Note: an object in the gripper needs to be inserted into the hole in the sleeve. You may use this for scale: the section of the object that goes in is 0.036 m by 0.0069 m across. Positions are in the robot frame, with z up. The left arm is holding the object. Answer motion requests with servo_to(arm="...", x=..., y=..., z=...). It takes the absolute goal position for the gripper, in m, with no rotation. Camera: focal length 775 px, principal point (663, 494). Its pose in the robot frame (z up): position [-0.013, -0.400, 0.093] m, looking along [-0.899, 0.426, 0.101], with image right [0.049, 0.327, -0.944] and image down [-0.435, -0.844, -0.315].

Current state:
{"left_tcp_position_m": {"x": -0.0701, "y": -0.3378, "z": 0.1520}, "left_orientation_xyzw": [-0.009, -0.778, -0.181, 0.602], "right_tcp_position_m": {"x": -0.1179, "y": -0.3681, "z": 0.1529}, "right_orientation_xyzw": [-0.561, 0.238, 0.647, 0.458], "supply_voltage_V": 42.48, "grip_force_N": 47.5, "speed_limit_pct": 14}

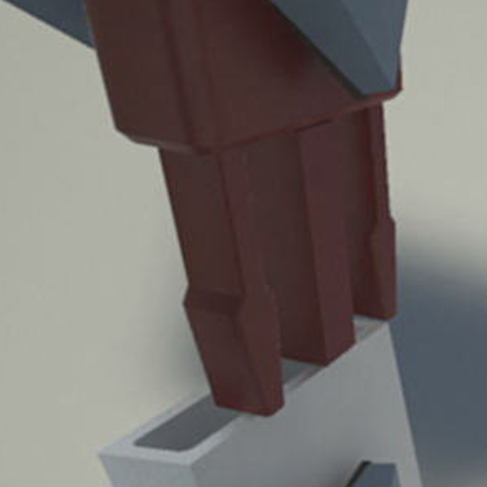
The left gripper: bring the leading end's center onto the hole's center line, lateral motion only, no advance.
servo_to(arm="left", x=-0.0683, y=-0.3430, z=0.1561)
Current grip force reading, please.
47.5 N
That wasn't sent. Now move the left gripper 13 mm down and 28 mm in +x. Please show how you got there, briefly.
Now at {"x": -0.0701, "y": -0.3378, "z": 0.1520}
Move by {"x": 0.0280, "y": 0.0000, "z": -0.0130}
x: -0.0701 + 0.0280 = -0.0421
y: -0.3378 + 0.0000 = -0.3378
z: 0.1520 - 0.0130 = 0.1390
So: servo_to(arm="left", x=-0.0421, y=-0.3378, z=0.1390)
